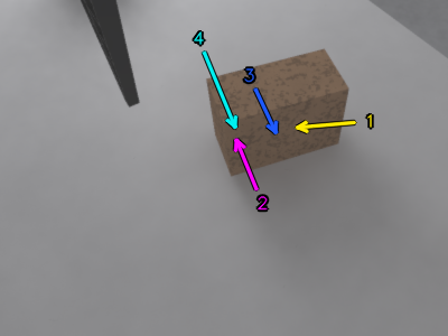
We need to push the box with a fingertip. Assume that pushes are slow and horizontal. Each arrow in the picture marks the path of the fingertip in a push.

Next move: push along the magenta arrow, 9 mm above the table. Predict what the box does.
It slides, and turns clockwise by about 40° (seen from above).
